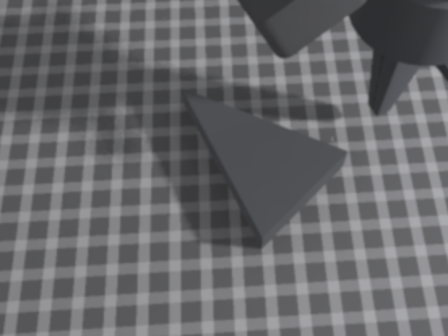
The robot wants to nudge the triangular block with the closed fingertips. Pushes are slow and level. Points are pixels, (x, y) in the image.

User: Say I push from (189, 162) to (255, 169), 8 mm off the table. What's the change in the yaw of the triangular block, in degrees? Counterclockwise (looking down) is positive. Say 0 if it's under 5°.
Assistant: 0
